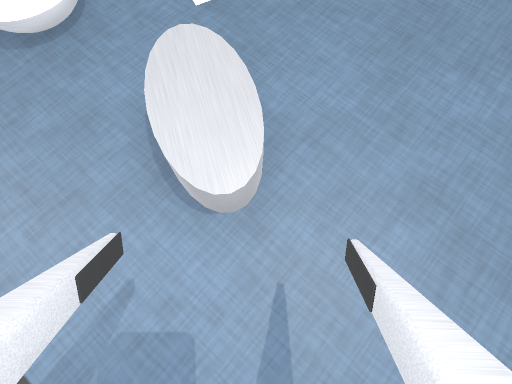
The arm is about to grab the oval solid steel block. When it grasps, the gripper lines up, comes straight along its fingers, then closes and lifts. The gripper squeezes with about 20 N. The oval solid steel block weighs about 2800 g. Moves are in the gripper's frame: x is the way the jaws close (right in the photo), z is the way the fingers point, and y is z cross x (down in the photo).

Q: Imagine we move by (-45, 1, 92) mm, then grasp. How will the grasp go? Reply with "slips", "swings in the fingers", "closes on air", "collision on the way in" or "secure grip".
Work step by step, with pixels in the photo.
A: Open fingertips: (115, 178) and (245, 181)
Their height above the table: 26 mm
Way in: a finger hits the oval solid steel block at (244, 185).
Answer: collision on the way in

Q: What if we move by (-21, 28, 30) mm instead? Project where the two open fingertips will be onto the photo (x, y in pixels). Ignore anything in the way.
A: (112, 262) and (283, 267)

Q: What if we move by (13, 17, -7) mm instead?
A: (152, 290) and (377, 297)

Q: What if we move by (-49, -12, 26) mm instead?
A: (38, 190) and (228, 195)

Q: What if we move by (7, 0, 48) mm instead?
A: (173, 201) and (337, 205)

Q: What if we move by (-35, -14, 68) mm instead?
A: (110, 166) and (259, 170)

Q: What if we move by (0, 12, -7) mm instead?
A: (118, 279) and (346, 285)

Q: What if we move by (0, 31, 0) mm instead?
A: (130, 306) and (338, 313)

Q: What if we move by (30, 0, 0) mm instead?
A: (197, 245) and (422, 251)
